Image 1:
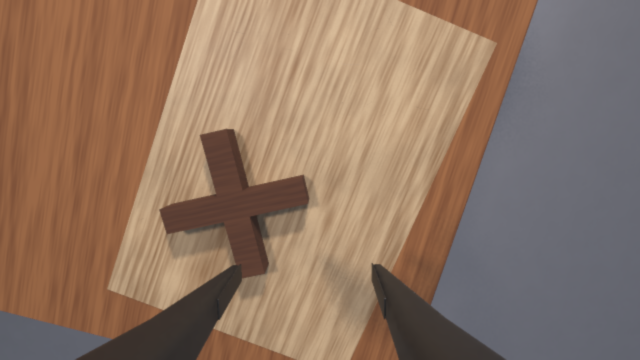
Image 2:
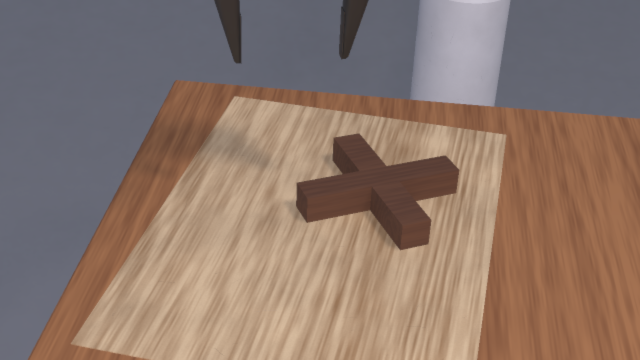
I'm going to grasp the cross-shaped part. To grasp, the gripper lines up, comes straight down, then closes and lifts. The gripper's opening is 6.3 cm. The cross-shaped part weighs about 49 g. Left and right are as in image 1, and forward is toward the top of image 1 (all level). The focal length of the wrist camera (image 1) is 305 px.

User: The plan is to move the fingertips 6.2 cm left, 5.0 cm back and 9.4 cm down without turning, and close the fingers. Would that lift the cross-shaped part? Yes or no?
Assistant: No
